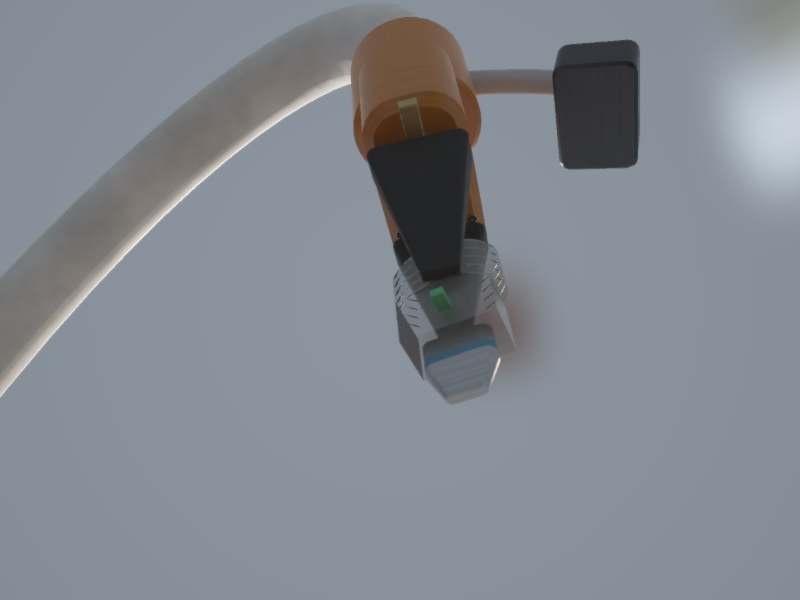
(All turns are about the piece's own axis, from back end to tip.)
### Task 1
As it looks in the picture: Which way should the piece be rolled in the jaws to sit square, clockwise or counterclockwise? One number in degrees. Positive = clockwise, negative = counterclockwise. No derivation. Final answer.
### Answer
+10.7
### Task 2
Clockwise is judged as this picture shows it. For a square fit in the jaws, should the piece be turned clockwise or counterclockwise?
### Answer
clockwise
